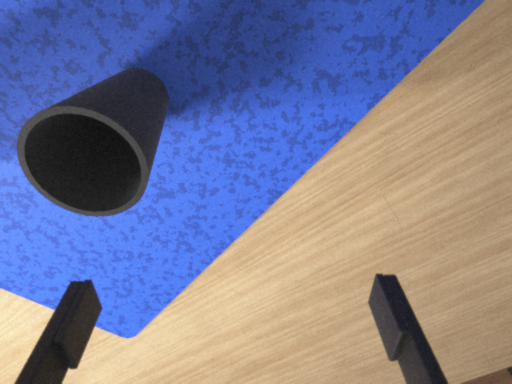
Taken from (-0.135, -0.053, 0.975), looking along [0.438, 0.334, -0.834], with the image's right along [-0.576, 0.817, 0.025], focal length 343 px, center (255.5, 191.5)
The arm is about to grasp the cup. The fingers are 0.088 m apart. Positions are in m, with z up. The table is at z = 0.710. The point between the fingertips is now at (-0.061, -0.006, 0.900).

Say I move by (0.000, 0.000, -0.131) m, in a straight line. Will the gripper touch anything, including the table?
Yes.

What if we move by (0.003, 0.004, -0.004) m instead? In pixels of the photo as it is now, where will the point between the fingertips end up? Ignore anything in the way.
(242, 290)

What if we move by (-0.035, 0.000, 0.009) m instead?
(311, 239)

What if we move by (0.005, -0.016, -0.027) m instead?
(196, 225)

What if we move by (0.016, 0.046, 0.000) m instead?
(312, 358)
